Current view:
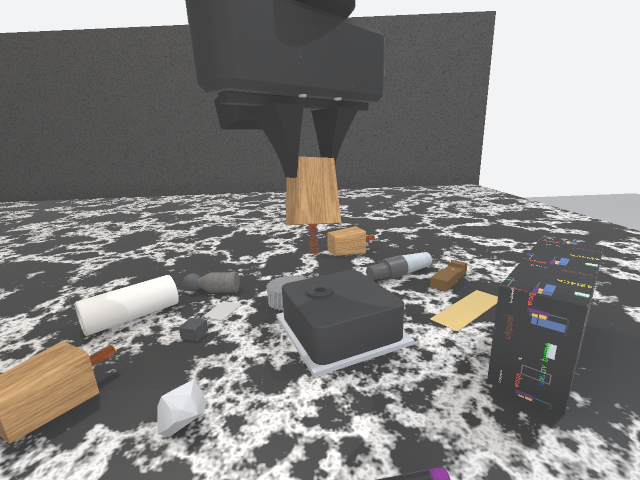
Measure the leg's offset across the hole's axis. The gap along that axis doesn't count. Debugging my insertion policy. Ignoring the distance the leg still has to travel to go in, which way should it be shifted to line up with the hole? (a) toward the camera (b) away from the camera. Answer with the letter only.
b
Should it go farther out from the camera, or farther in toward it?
Farther out from the camera, 19.8 mm.
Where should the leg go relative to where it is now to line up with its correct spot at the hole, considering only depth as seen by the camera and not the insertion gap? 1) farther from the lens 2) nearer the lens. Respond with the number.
1
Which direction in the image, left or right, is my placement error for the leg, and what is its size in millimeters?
Left, 3.2 mm
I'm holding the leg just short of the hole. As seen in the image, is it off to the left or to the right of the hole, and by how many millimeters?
To the left, 3.2 mm
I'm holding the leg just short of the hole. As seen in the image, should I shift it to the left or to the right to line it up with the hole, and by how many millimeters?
To the right, 3.2 mm
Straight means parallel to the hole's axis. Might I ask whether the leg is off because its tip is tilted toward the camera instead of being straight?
Yes
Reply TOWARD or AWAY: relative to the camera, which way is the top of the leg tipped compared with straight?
AWAY
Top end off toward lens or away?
away
